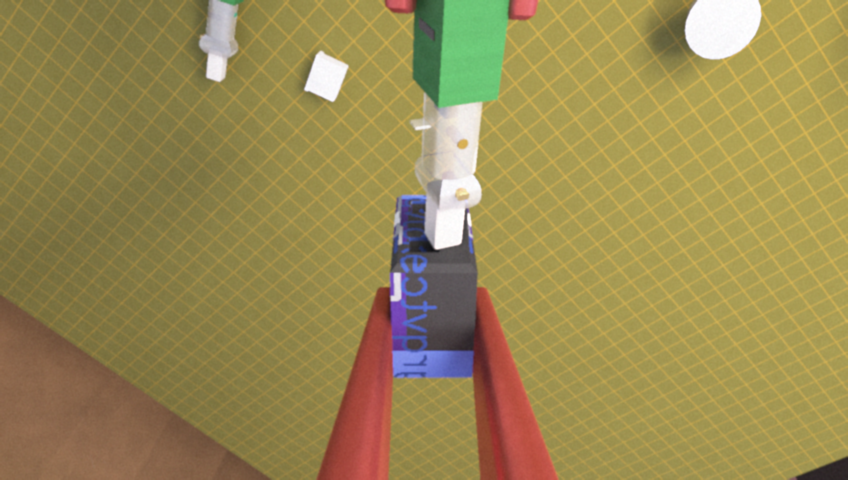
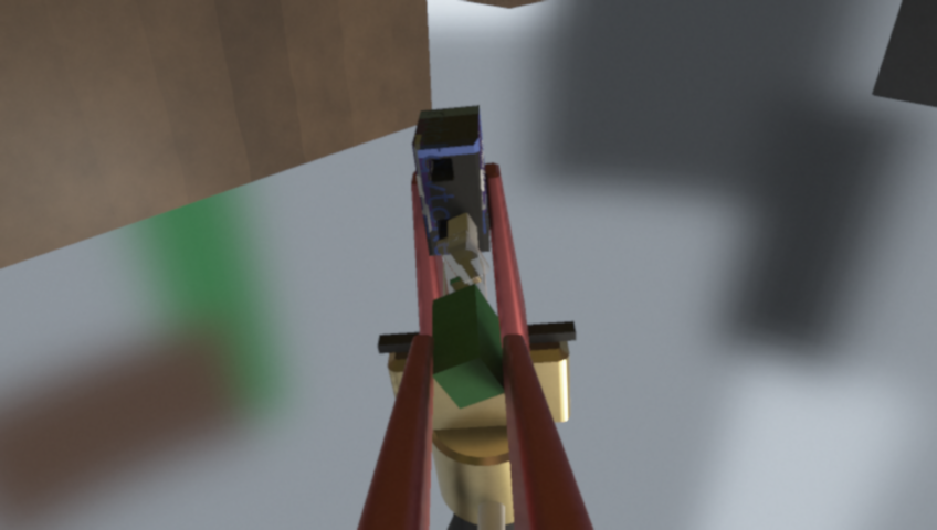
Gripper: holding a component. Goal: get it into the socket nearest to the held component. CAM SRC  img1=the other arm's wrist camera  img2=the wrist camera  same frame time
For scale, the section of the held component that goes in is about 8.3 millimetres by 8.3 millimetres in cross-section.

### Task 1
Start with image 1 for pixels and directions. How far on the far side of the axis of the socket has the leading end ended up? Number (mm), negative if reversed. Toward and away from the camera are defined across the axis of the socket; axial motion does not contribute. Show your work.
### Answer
Image 1: leading end at (442, 238), socket at (424, 244)
Image 2: leading end at (462, 224), socket at (448, 229)
Let g be the gap along the axis, d the offset away from image 1's camera, and s the offset to the right in image 1
s ≈ 5.3 mm
In image 1 it looks 1.7 mm out along the axis: 0.86 g + 0.51 d - 0.01 s = 1.7
In image 2 it looks -2.4 mm out along the axis: 0.47 g - 0.87 d - 0.16 s = -2.4
Solving: g = 0.7 mm, d = 2.2 mm
=> 2.2

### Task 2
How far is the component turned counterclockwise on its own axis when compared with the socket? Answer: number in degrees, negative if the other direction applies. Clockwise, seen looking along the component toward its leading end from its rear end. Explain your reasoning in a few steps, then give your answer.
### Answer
Across its leading end, its midline runs from (429, 241) to (455, 235)
Matched to the socket, that would run from (428, 237) to (456, 238)
So it's rolled about 21° counterclockwise
=> 21

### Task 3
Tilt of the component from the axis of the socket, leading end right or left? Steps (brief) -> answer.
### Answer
Leading end at (442, 238)
50 mm back along its center line: (455, 70)
If it were straight, that would be at (445, 60)
The difference has a component of 8.7 px right
At about 4.21 px/mm, that's 8.7 / 4.21 = 2.1 mm
Its rear end leans asin(2.1 / 50) = 2° that way, so its leading end points left
=> left

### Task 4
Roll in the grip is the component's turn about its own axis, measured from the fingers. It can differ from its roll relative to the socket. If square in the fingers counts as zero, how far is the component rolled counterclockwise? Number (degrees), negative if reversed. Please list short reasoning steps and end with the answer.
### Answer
Across its leading end, its midline runs from (429, 241) to (455, 235)
Square in the fingers, that would run from (428, 236) to (456, 239)
So it's rolled about 27° counterclockwise
=> 27

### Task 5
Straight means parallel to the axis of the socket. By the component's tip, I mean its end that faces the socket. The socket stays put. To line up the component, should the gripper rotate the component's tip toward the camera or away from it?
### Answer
Rotate the tip 9° toward the camera.

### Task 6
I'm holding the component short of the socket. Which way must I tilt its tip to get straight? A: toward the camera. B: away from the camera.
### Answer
A
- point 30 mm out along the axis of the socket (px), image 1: (424, 144)
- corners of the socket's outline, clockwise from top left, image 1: (409, 236), (438, 236), (439, 252), (408, 252)
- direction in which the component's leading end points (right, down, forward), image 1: [-0.04, 0.78, 0.63]
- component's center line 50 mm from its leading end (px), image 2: (466, 319)
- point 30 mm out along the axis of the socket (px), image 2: (444, 271)
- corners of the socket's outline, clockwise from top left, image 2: (435, 220), (458, 218), (461, 238), (438, 240)
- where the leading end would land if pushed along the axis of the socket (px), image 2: (462, 223)
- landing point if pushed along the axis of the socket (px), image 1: (442, 240)
